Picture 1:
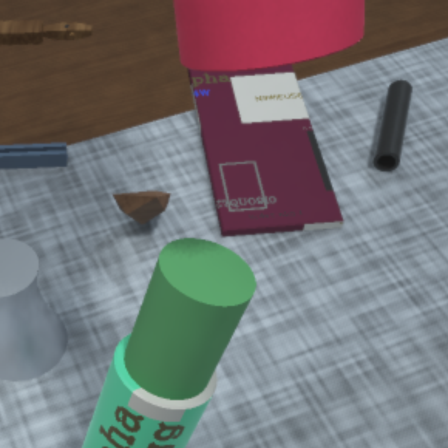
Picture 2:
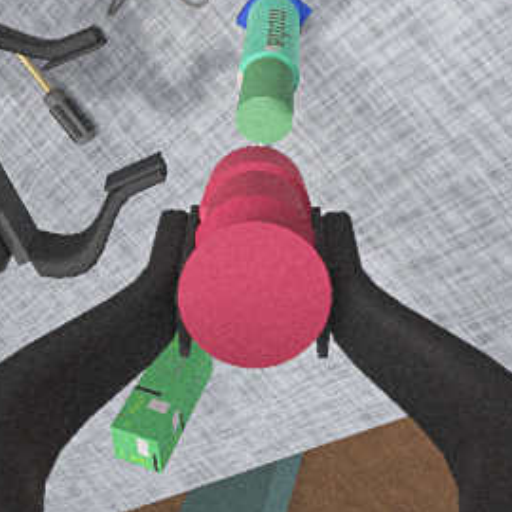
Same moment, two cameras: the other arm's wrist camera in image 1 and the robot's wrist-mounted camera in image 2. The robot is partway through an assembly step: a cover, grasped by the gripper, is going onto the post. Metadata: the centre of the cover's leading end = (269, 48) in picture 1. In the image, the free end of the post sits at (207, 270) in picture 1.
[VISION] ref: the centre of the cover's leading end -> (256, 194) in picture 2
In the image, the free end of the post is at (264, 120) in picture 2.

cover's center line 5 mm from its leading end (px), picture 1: (267, 16)
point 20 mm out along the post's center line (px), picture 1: (240, 194)
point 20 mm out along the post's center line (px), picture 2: (261, 153)
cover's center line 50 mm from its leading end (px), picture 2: (255, 257)
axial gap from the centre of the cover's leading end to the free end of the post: 47.3 mm
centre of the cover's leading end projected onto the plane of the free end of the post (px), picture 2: (264, 109)
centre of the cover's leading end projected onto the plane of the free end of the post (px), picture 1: (185, 260)
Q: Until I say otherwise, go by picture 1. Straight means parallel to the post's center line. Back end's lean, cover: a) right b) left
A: b
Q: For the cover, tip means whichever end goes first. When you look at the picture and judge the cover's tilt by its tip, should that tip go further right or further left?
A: The tip should go further left.
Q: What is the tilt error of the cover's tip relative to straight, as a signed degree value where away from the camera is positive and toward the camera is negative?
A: -6°
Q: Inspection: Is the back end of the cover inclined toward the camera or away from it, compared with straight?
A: The back end is inclined 6° away from the camera.
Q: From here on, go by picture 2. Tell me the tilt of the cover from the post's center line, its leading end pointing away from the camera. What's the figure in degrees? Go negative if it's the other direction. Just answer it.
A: 27
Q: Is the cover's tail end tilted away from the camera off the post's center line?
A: no
